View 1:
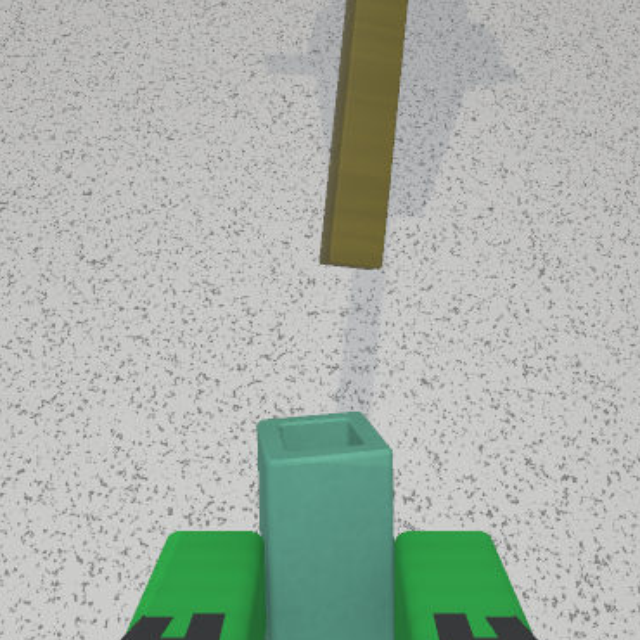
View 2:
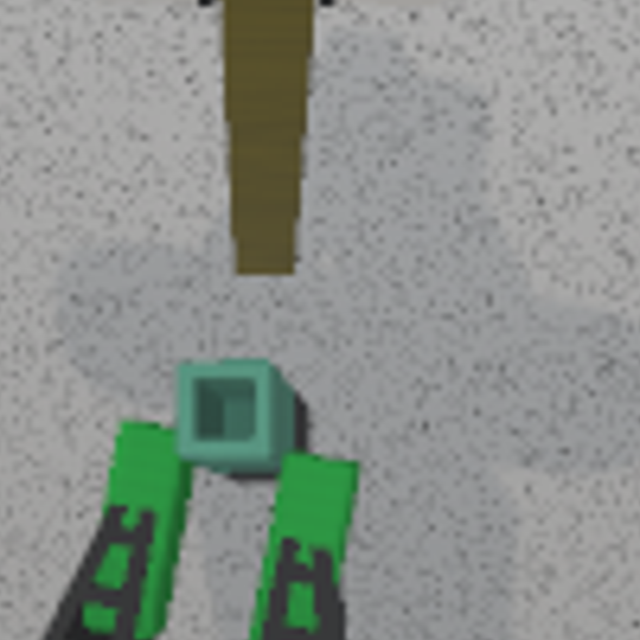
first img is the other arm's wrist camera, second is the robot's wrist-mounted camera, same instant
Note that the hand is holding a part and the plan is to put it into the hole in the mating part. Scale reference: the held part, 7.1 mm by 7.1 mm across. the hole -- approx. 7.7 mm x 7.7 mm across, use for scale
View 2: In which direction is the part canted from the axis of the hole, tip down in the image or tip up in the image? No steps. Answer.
down

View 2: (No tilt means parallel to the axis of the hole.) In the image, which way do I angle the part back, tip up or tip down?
Tip up

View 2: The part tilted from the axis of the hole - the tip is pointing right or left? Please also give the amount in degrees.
left, 8°

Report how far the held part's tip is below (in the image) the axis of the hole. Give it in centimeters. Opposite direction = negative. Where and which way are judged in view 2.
-1.65

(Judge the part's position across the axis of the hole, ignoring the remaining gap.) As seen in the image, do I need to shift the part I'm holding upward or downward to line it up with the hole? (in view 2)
downward

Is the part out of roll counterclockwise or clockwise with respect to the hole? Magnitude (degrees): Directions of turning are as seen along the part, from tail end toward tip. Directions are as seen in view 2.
0°

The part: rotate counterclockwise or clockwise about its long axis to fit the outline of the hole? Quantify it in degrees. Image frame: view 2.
0°

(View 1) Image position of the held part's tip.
(349,266)

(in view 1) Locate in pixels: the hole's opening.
(320,433)

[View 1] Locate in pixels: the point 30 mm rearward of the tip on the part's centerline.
(371,45)

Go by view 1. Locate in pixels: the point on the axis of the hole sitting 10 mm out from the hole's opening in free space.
(318,337)

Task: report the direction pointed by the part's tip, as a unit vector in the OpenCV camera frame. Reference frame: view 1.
[-0.10, 0.99, -0.05]

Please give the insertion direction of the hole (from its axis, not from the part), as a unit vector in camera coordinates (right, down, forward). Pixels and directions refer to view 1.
[0.02, 1.00, 0.07]

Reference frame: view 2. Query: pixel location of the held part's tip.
(264,247)

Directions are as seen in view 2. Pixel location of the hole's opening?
(223,407)

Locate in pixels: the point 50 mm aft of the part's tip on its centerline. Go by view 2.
(267,54)

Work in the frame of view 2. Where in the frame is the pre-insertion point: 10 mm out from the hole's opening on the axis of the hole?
(209,397)

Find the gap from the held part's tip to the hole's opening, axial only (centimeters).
1.58 cm

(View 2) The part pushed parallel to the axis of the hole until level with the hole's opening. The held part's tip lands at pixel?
(282,277)

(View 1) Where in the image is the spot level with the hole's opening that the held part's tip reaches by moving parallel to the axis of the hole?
(351,384)
